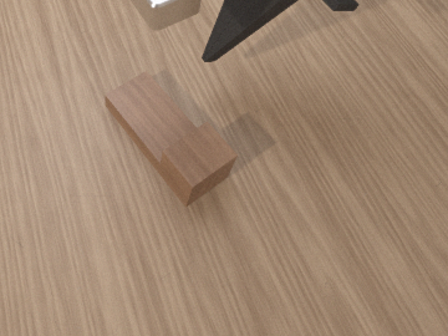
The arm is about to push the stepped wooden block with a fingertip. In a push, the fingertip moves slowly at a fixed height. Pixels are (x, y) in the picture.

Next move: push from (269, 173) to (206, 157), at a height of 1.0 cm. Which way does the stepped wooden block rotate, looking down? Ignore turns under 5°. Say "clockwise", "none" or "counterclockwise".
clockwise
